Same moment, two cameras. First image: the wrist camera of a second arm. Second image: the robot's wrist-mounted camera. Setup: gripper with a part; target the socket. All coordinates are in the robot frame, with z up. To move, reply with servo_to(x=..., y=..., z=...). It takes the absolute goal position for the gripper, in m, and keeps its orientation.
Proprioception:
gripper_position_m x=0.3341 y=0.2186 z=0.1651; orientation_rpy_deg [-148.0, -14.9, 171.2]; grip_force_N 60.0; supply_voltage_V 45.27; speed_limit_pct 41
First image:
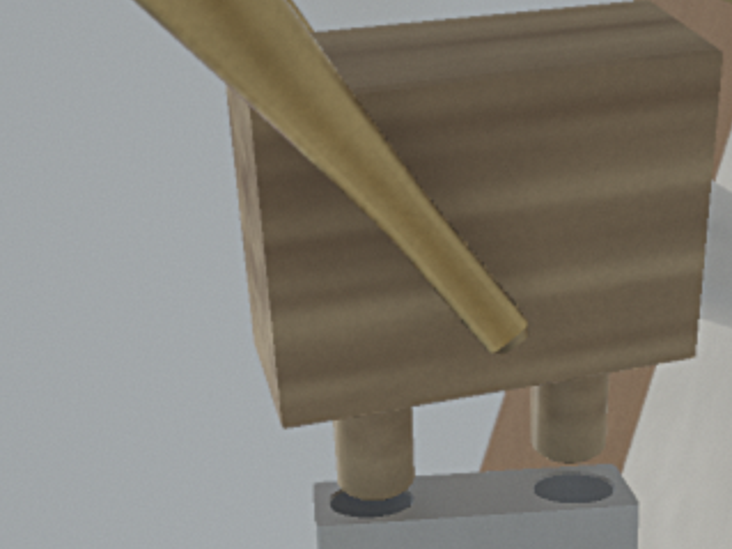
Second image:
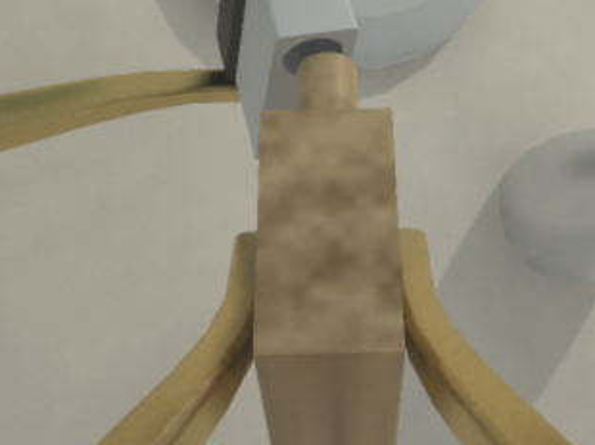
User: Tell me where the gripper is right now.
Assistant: x=0.3341 y=0.2186 z=0.1651
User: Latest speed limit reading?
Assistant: 41%
